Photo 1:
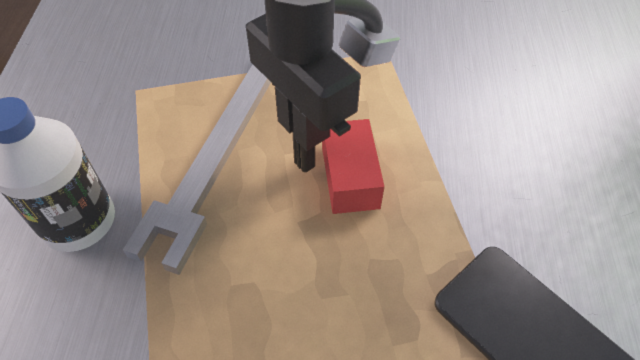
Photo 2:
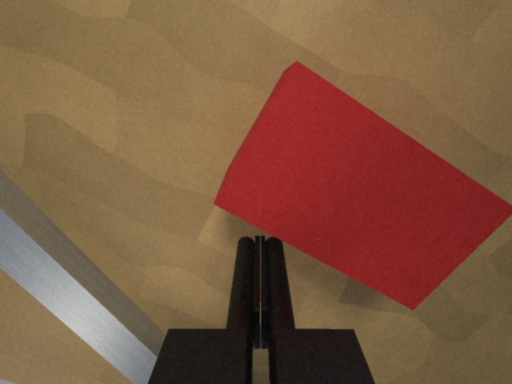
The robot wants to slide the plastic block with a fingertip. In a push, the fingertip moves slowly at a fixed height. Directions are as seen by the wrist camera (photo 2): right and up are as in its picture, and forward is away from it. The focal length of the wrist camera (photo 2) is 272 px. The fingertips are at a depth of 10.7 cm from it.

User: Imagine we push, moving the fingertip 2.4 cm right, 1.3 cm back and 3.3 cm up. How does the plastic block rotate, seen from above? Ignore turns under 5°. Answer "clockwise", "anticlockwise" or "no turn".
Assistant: clockwise
